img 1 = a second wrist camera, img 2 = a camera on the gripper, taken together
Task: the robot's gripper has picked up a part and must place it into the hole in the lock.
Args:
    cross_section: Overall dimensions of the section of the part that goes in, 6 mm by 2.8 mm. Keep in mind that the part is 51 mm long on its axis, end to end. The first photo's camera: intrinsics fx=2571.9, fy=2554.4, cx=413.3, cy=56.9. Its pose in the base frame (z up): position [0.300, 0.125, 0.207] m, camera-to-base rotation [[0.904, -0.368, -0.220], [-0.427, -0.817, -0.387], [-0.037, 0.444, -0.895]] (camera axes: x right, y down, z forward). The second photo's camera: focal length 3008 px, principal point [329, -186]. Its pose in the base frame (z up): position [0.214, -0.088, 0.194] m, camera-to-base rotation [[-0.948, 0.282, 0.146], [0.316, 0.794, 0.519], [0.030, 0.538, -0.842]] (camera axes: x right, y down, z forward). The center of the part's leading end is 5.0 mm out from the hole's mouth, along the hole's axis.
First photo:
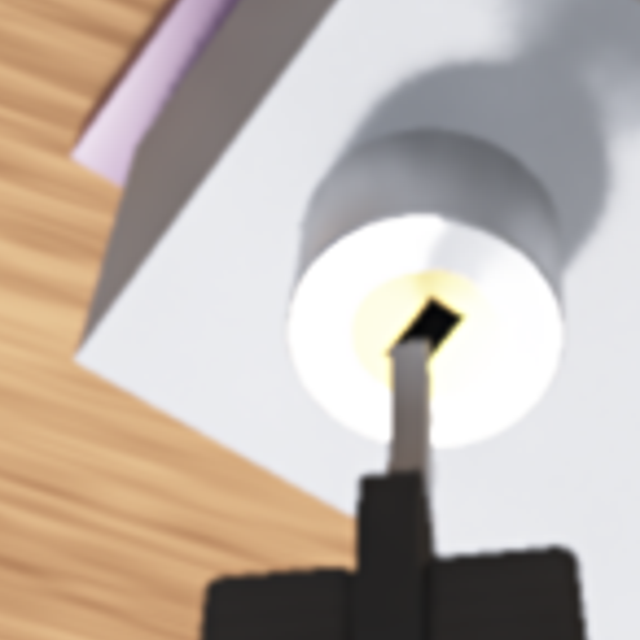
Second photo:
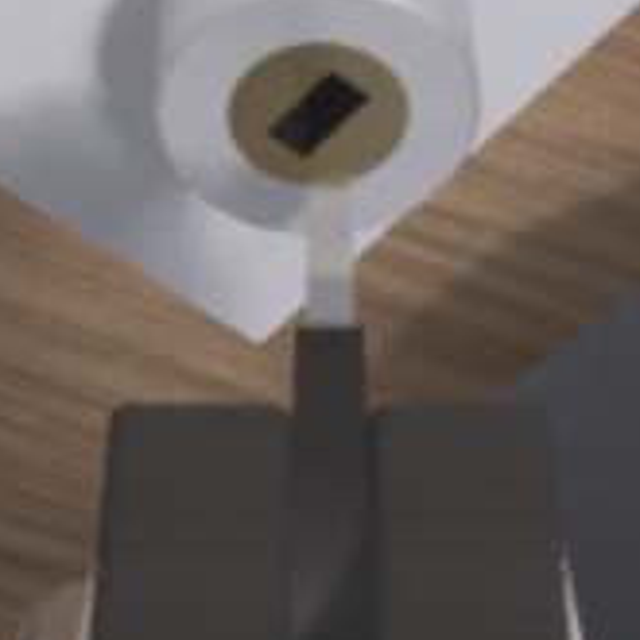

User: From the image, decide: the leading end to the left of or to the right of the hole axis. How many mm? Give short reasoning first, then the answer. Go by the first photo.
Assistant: Leading end at [412, 352], hole at [425, 335]
Gap along the axis ≈ 5.0 mm
Pushed straight in, it lands at [414, 316]
Its miss has a component of 11.6 px to the left
Scale that way ≈ 13.01 px/mm
Offset = 11.6 / 13.01 = 0.9 mm
Answer: left, 0.9 mm

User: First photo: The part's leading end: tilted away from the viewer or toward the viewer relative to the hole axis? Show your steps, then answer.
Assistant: If it were straight, the part would be seen about 33° from end-on
It's seen about 36° from end-on
Its tail end leans 36 - 33 = 3° away from the viewer, so its leading end points toward the viewer
Answer: toward

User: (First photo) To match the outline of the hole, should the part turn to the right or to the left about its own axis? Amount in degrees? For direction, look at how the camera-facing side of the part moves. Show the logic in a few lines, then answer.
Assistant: Across its leading end, its midline runs from [393, 353] to [430, 350]
Matched to the hole, that would run from [396, 343] to [427, 360]
So it's rolled about 41° to the left
Answer: right, 41 deg

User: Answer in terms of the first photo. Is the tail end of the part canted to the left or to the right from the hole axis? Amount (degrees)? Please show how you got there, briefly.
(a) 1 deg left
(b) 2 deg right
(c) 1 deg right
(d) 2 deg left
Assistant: Leading end at [412, 352]
20 mm back along its center line: [412, 524]
If it were straight, that would be at [401, 511]
The difference has a component of 11.6 px to the right
At about 14.68 px/mm, that's 11.6 / 14.68 = 0.8 mm
Its tail end leans asin(0.8 / 20) = 2° that way, so its leading end points to the left
Answer: b

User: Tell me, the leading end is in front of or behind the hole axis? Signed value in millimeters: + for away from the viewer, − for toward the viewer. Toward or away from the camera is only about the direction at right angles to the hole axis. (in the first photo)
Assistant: -1.6

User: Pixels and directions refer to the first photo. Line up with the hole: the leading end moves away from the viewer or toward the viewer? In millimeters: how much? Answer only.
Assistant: away, 1.6 mm
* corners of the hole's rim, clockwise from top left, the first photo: [430, 293], [468, 316], [419, 376], [381, 354]
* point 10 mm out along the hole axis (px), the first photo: [420, 408]
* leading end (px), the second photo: [329, 184]
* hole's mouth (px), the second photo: [318, 114]
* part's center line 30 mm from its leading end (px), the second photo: [329, 503]
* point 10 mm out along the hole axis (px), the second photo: [322, 213]
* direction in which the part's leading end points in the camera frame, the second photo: [0.00, -0.49, 0.87]
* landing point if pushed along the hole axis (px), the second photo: [327, 135]

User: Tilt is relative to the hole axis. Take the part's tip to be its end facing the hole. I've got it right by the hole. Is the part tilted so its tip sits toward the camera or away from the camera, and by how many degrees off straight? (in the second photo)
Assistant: Tip away from the camera, 3°
